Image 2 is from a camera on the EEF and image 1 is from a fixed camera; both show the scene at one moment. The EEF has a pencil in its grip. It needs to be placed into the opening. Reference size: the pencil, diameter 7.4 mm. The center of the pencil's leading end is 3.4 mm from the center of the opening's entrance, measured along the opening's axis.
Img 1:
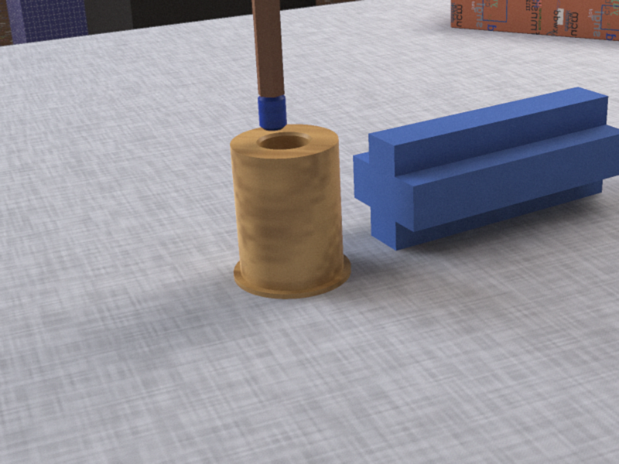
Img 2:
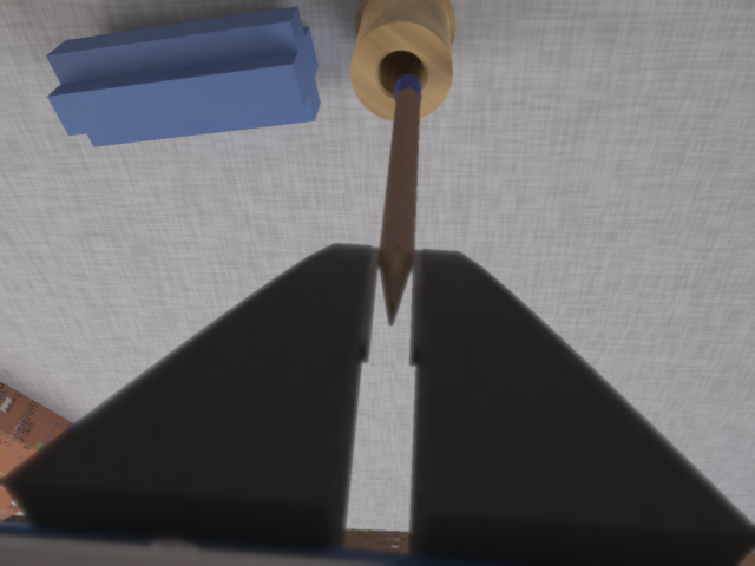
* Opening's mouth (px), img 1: (284, 140)
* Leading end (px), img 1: (273, 127)
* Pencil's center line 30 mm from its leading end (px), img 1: (266, 14)
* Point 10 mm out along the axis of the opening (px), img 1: (282, 104)
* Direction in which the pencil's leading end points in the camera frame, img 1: [0.04, 0.92, 0.40]
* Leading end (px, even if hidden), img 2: (408, 85)
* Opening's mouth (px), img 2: (401, 74)
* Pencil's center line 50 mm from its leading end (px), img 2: (401, 181)
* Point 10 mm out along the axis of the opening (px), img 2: (399, 89)
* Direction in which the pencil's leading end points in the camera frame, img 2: [0.06, -0.65, 0.75]
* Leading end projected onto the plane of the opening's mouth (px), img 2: (409, 80)
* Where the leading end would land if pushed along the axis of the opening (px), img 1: (274, 140)

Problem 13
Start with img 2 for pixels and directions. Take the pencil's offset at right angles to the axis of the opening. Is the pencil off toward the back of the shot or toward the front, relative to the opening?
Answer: Toward the back

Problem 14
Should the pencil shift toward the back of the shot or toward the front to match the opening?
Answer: Toward the front

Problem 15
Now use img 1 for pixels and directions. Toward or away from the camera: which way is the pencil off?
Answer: Away from the camera

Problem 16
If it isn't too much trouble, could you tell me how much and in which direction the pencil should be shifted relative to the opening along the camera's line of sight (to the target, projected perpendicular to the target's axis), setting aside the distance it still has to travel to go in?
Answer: 0.9 mm toward the camera
